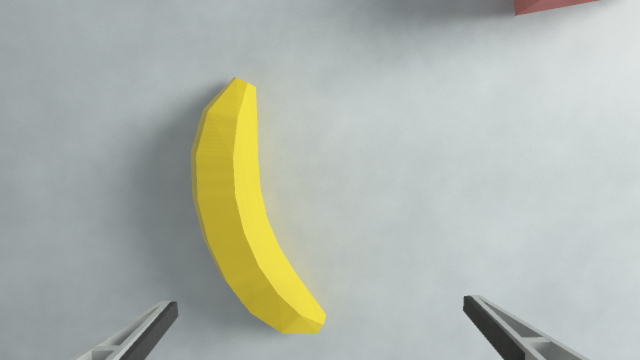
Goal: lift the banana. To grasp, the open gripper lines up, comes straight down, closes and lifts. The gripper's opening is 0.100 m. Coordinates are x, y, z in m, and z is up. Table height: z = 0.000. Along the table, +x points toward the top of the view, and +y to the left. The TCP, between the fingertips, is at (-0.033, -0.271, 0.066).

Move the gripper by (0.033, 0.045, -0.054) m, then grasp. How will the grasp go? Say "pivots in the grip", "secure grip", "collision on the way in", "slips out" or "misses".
secure grip

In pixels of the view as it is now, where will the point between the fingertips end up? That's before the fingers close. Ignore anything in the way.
(232, 186)

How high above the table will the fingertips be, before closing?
0.012 m
